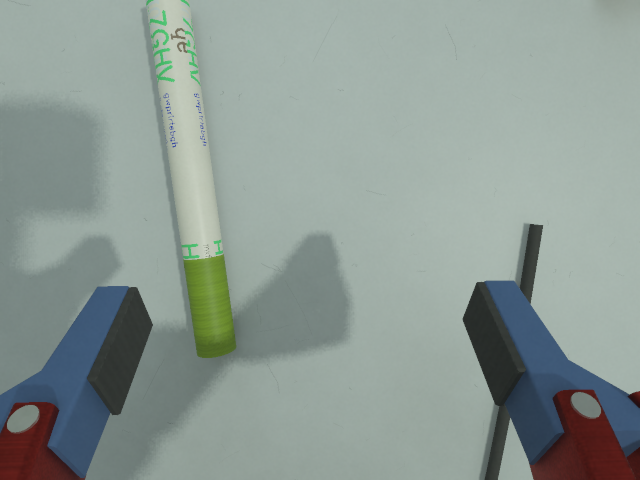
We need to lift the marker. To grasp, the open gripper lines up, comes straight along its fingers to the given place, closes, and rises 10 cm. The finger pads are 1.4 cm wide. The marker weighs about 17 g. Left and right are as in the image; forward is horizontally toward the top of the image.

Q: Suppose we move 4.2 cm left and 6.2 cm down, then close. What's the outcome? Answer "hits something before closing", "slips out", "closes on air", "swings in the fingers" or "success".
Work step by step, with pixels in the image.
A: Open fingertips: (103, 266) and (303, 263)
Their height above the table: 1.1 cm
Way in: clear.
The fingers overlap it by 1.1 cm from their tips.
Width at the pads: 1.6 cm
Once gripped, the pads press on it about 10° from head-on.
Weight: about 17 g
Center of mass: (193, 184)
The pads can hold that.
Answer: success
